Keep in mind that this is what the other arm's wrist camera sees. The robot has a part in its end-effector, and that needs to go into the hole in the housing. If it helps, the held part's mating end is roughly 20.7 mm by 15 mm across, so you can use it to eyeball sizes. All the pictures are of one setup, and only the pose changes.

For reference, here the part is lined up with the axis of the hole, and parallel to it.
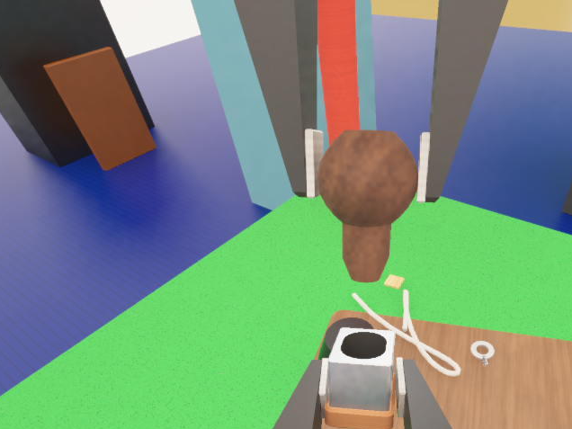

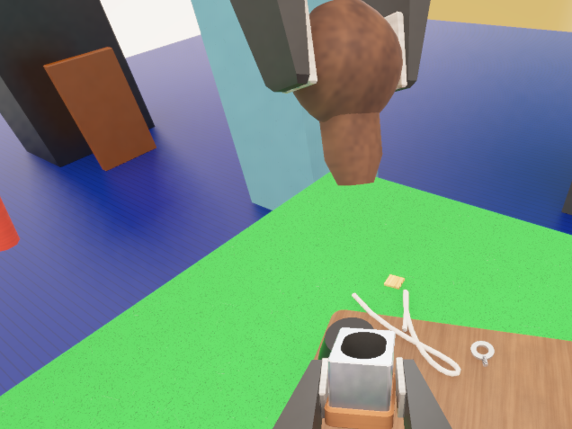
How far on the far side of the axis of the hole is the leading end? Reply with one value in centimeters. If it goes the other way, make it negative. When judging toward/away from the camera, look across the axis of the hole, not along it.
0.20

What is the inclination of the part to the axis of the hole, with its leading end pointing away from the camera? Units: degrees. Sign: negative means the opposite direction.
-2

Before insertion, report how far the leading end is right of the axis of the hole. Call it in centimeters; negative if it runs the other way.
-0.38
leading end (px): [355, 183]
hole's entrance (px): [364, 344]
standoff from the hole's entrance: 5.41 cm

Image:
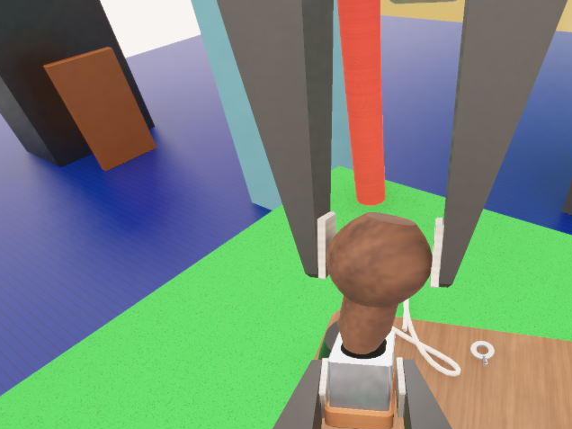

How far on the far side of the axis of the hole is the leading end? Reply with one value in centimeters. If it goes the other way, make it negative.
-0.62

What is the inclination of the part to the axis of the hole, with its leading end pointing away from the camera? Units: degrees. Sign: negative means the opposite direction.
0

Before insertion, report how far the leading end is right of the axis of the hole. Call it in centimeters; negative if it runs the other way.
-0.12
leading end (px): [360, 345]
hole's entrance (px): [364, 344]
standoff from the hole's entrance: 0.26 cm

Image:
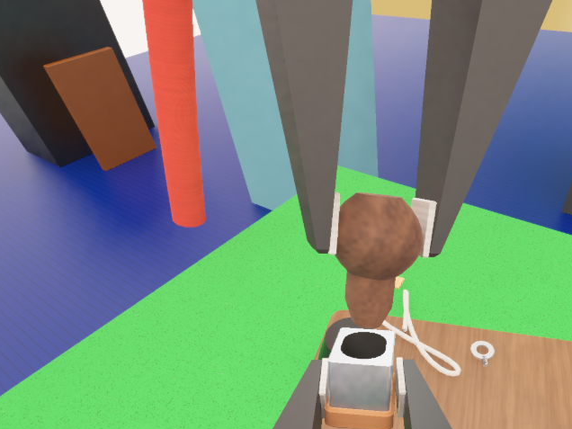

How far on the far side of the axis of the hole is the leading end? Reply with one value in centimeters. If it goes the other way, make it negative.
0.38

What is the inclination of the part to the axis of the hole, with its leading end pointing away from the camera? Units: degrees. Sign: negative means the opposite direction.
-4

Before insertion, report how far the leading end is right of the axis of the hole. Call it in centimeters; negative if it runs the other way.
0.05
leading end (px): [366, 321]
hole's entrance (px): [364, 344]
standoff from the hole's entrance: 0.73 cm

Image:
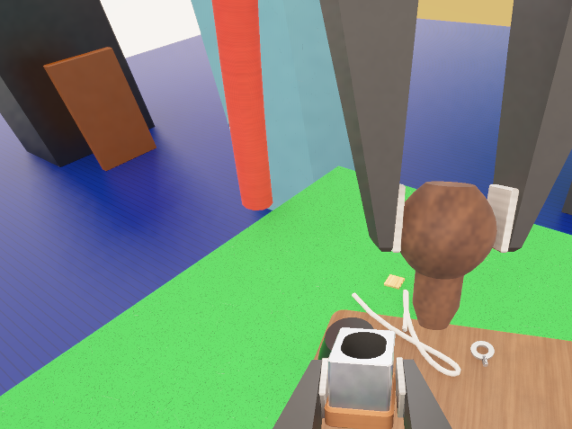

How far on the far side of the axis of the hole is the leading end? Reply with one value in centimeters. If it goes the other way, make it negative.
-0.37

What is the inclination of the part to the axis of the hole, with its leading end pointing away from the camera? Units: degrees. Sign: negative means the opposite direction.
0

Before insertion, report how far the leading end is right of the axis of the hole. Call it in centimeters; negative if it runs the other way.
2.33
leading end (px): [433, 321]
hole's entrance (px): [364, 344]
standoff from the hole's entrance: 1.20 cm

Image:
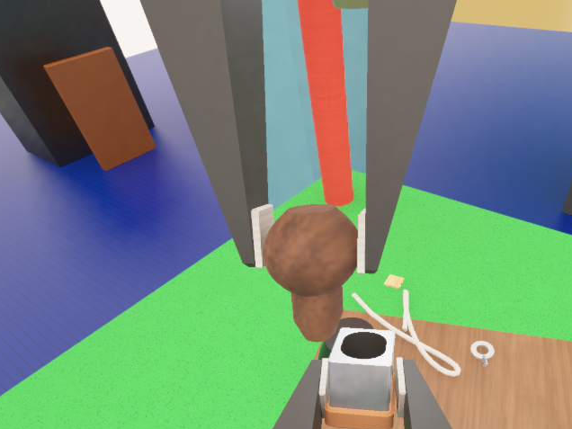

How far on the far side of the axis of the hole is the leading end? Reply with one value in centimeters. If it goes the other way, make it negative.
0.24

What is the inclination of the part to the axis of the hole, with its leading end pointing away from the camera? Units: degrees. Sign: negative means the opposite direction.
1

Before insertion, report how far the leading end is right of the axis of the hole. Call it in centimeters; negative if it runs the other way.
-1.56
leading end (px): [320, 333]
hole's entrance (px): [364, 344]
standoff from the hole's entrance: 0.32 cm

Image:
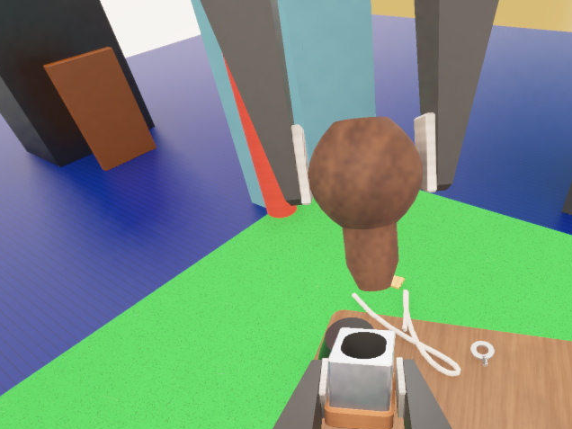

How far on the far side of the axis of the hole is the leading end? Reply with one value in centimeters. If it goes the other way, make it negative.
-1.46

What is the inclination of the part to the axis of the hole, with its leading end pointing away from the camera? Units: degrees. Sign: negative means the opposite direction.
-1

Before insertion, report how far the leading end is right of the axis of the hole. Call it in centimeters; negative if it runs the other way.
0.29
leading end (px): [374, 284]
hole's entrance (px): [364, 344]
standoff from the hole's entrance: 2.75 cm
